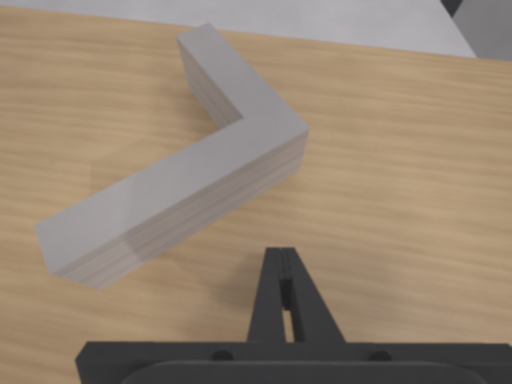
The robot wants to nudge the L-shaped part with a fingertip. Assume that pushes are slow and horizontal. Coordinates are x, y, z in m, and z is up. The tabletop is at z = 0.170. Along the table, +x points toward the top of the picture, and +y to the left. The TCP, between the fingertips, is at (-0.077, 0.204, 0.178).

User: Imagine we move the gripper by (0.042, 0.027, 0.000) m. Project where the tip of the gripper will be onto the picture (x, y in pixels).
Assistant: (221, 174)

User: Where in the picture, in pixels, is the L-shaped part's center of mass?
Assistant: (207, 150)

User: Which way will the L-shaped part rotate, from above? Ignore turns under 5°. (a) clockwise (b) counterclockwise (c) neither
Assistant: c
